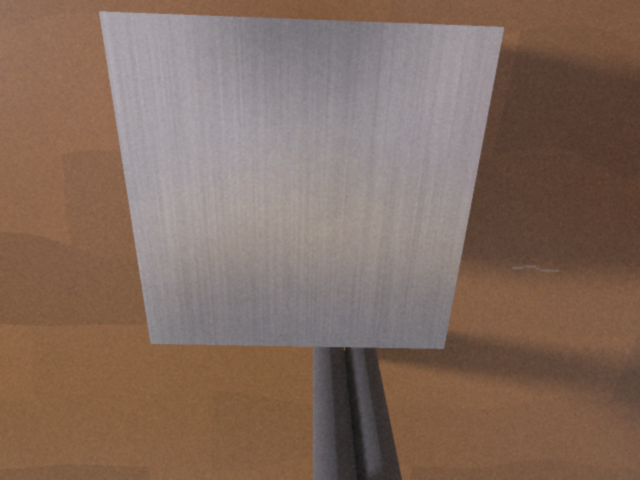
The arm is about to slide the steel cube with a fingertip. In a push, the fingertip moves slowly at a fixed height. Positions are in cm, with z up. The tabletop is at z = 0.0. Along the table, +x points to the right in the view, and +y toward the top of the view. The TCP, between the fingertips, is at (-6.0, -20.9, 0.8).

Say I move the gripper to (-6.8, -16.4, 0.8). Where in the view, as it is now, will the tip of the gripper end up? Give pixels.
(312, 185)

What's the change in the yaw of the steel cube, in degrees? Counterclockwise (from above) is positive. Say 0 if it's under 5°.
0

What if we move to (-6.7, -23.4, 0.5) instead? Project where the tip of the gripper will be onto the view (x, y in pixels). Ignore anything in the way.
(319, 418)

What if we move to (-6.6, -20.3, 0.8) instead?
(322, 334)

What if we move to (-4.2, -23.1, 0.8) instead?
(409, 419)

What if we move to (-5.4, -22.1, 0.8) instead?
(366, 390)
